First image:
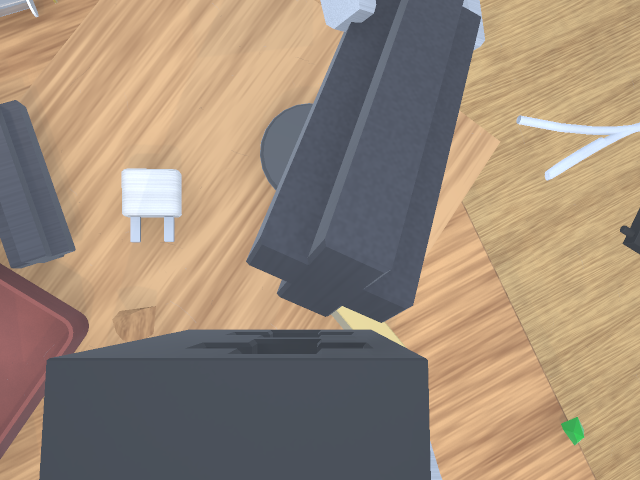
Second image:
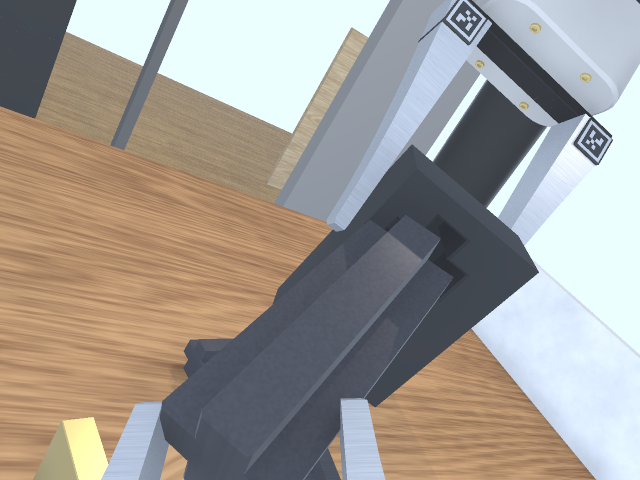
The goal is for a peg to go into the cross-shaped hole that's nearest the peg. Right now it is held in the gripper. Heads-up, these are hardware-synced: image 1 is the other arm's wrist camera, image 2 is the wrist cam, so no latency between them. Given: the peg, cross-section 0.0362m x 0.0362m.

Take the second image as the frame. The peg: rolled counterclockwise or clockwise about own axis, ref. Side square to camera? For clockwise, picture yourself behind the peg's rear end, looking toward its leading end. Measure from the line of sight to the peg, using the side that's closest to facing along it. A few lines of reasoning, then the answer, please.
Across its leading end, its midline runs from [366, 233] to [443, 287]
Square to the camera, that would run from [369, 229] to [439, 291]
So it's rolled about 9° counterclockwise
Answer: Counterclockwise
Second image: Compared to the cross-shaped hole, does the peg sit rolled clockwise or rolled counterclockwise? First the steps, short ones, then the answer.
Across its leading end, its midline runs from [366, 233] to [443, 287]
Matched to the cross-shaped hole, that would run from [372, 225] to [435, 294]
So it's rolled about 17° counterclockwise
Answer: Counterclockwise
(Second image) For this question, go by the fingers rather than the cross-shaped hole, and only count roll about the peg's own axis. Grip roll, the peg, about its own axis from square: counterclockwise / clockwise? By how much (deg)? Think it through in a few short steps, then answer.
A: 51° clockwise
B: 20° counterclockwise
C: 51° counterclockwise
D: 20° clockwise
Across its leading end, its midline runs from [366, 233] to [443, 287]
Square in the fingers, that would run from [363, 245] to [447, 275]
So it's rolled about 20° clockwise
Answer: D
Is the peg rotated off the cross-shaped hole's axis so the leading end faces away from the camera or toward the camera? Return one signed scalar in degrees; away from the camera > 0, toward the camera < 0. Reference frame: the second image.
-1
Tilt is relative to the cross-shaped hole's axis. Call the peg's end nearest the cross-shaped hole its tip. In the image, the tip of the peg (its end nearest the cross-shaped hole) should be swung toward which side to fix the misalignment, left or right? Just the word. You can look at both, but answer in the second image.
left
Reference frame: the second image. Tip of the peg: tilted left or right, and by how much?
Right by 28°
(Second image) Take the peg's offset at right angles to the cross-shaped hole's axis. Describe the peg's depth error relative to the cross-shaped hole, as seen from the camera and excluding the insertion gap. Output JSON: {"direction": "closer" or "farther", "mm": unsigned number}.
{"direction": "closer", "mm": 8.0}
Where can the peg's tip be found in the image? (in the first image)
[325, 286]
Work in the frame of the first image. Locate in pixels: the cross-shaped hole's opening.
[282, 345]
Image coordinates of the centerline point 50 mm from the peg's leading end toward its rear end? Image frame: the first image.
[379, 123]
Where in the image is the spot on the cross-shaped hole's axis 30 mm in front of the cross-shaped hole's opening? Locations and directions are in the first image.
[283, 211]
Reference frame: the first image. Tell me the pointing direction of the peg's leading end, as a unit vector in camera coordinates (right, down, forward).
[-0.29, 0.83, -0.47]
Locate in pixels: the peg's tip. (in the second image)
[403, 260]
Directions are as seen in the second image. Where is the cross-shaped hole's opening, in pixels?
[418, 261]
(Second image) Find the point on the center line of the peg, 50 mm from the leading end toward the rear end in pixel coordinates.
[331, 338]
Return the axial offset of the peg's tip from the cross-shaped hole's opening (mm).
12.9 mm
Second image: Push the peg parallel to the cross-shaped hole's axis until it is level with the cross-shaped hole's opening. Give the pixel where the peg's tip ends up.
[402, 244]
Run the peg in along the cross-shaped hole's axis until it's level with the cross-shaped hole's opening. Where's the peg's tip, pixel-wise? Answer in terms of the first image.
[325, 345]
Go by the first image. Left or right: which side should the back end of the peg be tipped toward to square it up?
Left
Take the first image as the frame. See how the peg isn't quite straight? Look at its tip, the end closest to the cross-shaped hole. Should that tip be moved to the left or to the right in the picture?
Right
